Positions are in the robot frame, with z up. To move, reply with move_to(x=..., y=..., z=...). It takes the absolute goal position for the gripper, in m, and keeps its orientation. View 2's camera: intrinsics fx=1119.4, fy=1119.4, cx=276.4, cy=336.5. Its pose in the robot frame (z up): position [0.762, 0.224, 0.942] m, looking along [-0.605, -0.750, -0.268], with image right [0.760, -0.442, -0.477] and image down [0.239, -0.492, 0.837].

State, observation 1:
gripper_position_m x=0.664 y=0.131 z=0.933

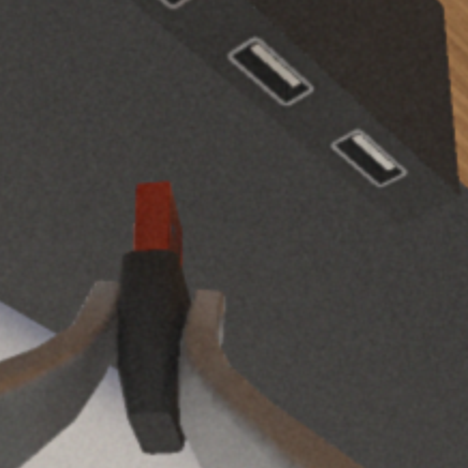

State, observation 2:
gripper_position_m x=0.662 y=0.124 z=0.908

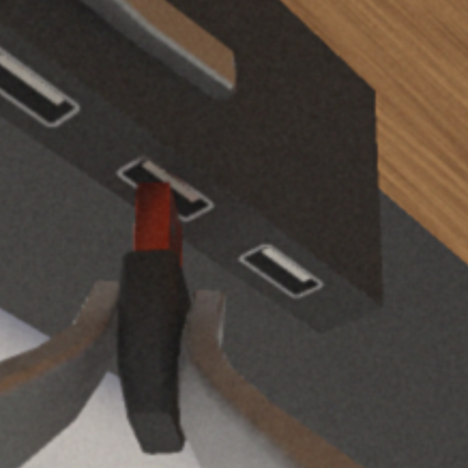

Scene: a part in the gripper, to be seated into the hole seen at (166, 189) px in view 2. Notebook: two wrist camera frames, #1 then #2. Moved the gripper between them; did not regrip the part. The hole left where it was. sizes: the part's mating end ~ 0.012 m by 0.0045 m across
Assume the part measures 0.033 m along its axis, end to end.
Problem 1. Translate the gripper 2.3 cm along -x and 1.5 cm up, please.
move_to(x=0.639, y=0.124, z=0.923)
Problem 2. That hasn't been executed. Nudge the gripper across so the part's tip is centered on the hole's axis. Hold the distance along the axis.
move_to(x=0.663, y=0.125, z=0.907)
